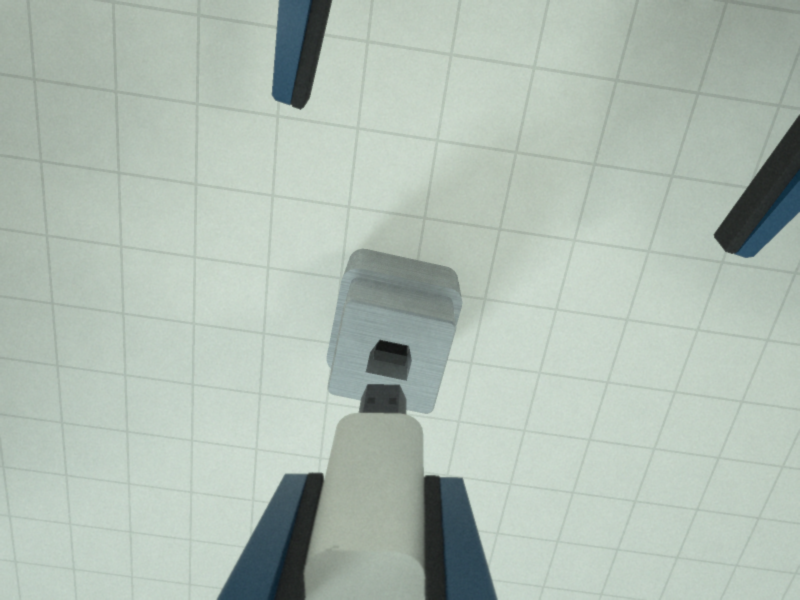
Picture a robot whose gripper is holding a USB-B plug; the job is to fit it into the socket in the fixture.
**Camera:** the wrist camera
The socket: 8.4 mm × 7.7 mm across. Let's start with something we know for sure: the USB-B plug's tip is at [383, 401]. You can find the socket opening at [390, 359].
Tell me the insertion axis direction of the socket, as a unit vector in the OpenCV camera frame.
[0.03, -0.37, 0.93]
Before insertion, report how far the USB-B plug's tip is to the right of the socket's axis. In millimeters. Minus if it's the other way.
-0.4
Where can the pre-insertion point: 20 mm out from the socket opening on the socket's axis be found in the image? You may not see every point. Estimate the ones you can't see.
[384, 415]
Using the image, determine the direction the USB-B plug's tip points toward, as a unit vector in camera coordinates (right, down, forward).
[0.03, -0.37, 0.93]
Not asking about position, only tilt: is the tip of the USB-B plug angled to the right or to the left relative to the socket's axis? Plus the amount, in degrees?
0°
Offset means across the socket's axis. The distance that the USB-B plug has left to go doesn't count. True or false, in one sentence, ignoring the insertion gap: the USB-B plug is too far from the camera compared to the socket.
True, it is too far from the camera.
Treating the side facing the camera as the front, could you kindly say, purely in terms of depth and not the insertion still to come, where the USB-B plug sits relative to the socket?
Behind it
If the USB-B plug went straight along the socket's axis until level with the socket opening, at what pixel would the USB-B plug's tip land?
[387, 365]
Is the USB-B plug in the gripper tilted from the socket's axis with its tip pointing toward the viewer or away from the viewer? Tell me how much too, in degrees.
0°
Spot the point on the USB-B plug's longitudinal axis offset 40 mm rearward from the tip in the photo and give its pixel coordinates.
[364, 588]
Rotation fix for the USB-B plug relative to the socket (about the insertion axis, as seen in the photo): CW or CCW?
CW
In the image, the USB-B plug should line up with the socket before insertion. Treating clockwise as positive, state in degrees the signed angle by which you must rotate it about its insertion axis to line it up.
+12°
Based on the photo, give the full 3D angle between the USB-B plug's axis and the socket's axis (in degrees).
0°
